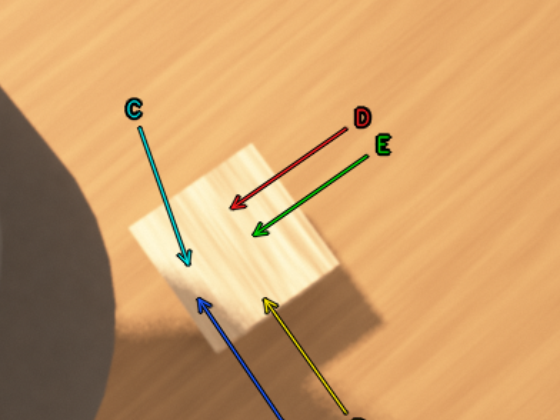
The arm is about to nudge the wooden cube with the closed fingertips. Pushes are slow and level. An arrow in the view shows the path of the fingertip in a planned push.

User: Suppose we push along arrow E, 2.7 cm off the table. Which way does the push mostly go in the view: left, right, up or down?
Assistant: left

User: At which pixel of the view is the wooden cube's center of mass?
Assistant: [233, 256]

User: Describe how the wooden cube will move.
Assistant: It slides along with almost no turn.
